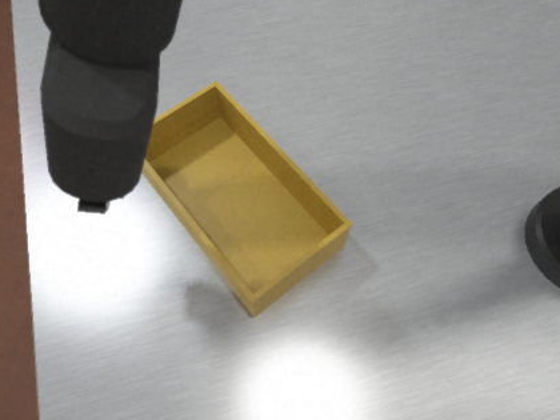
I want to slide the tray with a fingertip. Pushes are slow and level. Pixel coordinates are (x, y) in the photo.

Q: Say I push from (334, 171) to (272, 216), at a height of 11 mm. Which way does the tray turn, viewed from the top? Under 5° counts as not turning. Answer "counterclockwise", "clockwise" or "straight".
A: clockwise
